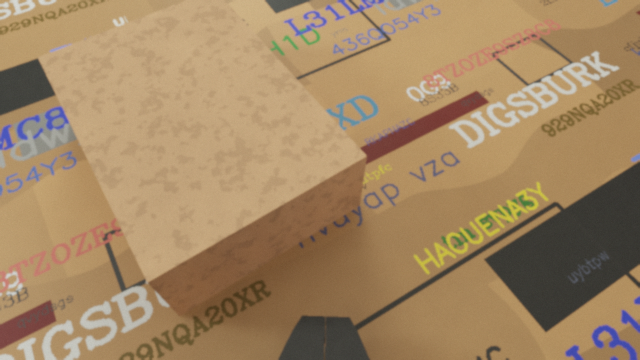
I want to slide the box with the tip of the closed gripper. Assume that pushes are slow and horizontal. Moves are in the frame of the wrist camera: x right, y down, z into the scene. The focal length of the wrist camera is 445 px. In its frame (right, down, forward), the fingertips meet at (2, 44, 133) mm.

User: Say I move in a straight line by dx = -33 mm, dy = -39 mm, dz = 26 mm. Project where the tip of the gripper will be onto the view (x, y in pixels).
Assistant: (233, 192)

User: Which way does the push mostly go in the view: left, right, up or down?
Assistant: up

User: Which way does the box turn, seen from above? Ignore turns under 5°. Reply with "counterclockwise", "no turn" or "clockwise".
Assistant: no turn

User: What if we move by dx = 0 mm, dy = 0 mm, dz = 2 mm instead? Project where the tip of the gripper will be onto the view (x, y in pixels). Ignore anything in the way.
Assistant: (325, 325)
